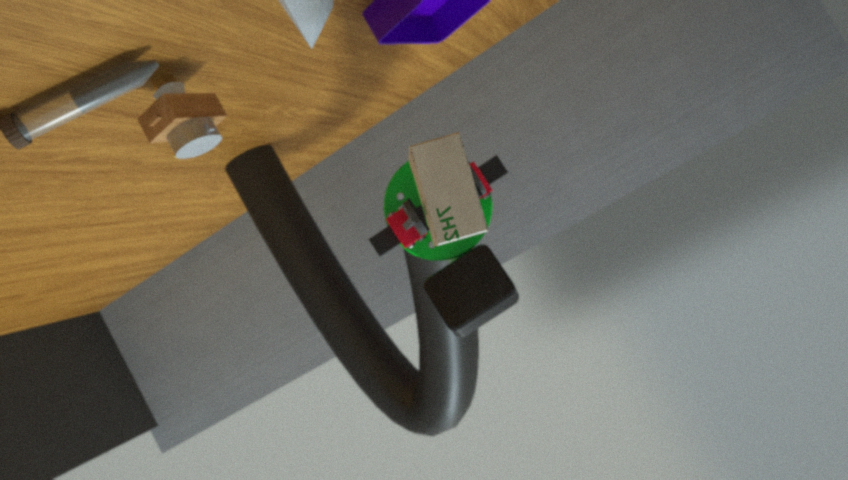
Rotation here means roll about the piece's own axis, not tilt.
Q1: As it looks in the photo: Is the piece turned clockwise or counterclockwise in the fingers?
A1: clockwise
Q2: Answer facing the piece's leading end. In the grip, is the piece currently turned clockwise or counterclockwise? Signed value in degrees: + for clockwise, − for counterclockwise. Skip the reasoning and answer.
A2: 17
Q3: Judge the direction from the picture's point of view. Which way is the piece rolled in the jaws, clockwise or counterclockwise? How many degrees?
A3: 17° clockwise
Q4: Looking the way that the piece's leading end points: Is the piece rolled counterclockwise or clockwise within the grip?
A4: counterclockwise
